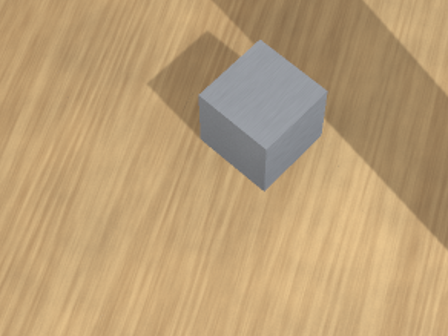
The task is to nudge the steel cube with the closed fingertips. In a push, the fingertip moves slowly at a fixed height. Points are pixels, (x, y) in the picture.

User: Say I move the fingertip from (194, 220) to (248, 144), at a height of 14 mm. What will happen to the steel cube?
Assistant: It slides along with almost no turn.
